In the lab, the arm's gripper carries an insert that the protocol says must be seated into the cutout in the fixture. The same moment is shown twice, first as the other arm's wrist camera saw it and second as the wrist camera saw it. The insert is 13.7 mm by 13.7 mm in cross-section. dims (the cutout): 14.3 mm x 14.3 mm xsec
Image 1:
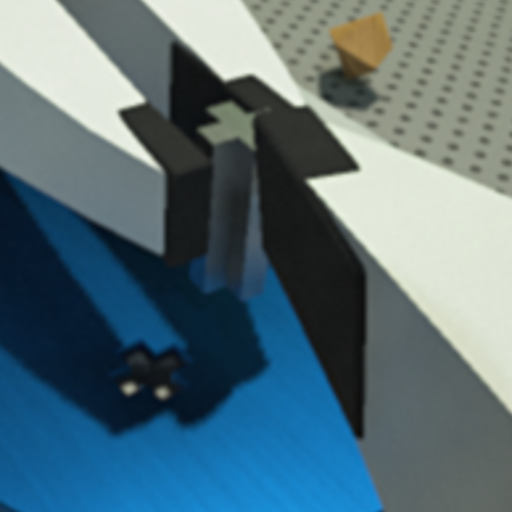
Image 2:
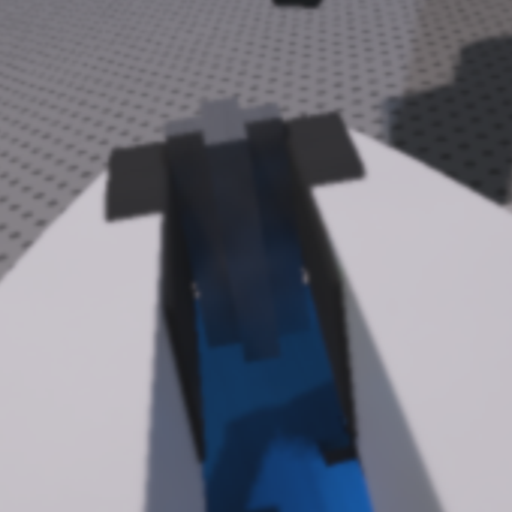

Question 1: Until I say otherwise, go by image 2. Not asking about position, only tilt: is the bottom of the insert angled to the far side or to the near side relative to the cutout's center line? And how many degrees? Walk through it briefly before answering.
If it were straight, the insert would be seen about 55° from end-on
It's seen about 55° from end-on
Its tail end leans 55 - 55 = 0°
Answer: 0°
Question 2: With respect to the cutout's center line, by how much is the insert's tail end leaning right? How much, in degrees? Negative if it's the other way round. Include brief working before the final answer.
Bottom at (258, 329)
30 mm back along its center line: (222, 121)
If it were straight, that would be at (222, 121)
The difference has a component of 0.0 px right
At about 8.51 px/mm, that's 0.0 / 8.51 = 0.0 mm
Its tail end leans asin(0.0 / 30) = 0° that way
Answer: 0
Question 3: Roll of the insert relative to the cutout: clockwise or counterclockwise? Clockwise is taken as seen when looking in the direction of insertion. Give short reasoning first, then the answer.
Across its bottom, its midline runs from (207, 338) to (308, 321)
Matched to the cutout, that would run from (207, 341) to (307, 318)
So it's rolled about 6° clockwise
Answer: Clockwise
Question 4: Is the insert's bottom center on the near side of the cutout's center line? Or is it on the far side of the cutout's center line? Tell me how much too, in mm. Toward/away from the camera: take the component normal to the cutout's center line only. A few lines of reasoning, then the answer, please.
Image 2: bottom at (258, 329), cutout at (371, 440)
Image 1: bottom at (230, 273), cutout at (151, 368)
Let g be the gap along the axis, d the offset away from image 2's camera, and s the offset to the right in image 2
s ≈ -13.6 mm
In image 2 it looks 15.9 mm out along the axis: 0.74 g + 0.68 d + 0.05 s = 15.9
In image 1 it looks 16.8 mm out along the axis: 0.69 g - 0.65 d - 0.32 s = 16.8
Solving: g = 20.3 mm, d = 2.3 mm
Answer: 2.3 mm to the far side
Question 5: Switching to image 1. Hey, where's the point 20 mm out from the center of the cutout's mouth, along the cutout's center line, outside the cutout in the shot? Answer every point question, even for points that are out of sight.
(154, 287)
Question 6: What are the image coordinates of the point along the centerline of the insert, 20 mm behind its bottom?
(238, 179)
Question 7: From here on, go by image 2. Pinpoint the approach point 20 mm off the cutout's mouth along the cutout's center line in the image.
(361, 328)
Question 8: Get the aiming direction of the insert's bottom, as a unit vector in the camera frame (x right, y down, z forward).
[0.16, 0.87, 0.47]
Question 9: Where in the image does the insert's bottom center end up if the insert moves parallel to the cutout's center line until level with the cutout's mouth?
(276, 441)
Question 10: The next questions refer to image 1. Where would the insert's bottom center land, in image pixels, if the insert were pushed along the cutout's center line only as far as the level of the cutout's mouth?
(222, 354)
